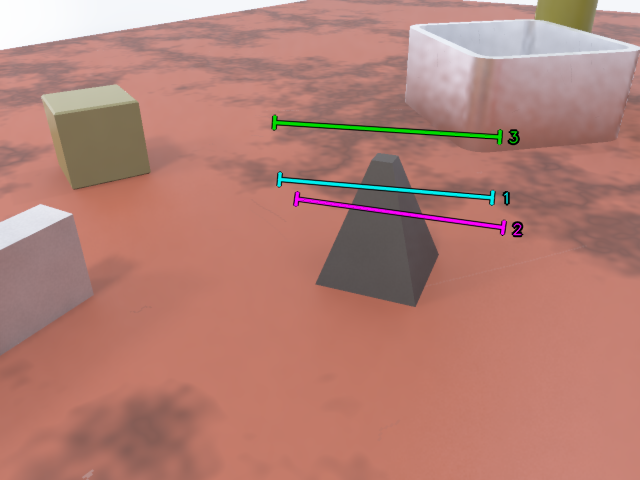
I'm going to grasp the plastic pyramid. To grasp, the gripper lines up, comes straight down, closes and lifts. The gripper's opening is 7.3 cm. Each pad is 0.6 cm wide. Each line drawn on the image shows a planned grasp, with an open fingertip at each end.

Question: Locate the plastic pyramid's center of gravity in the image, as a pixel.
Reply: [381, 237]
